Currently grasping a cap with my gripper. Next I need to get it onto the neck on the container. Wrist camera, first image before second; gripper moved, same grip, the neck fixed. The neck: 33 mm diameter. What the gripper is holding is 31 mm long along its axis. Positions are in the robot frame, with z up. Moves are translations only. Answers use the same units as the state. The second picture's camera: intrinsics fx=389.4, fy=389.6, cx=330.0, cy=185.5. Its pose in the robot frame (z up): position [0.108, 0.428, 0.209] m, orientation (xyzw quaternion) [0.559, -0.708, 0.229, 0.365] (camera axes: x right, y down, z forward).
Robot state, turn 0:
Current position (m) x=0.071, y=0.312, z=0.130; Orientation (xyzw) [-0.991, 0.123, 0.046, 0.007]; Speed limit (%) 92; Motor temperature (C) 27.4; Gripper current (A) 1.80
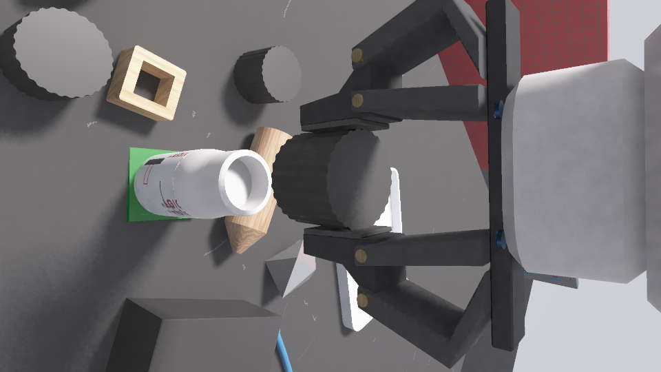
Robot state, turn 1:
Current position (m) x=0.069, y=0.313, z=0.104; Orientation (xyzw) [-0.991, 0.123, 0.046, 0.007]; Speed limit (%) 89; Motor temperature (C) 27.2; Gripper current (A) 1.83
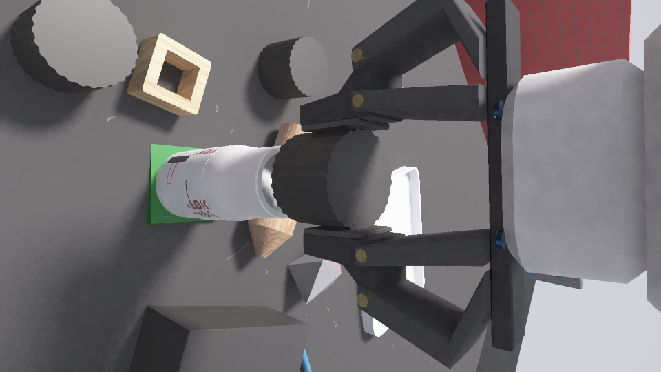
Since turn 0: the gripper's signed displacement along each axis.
x=-0.002, y=0.001, z=-0.026
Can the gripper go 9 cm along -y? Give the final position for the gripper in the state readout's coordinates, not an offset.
x=0.069, y=0.223, z=0.104
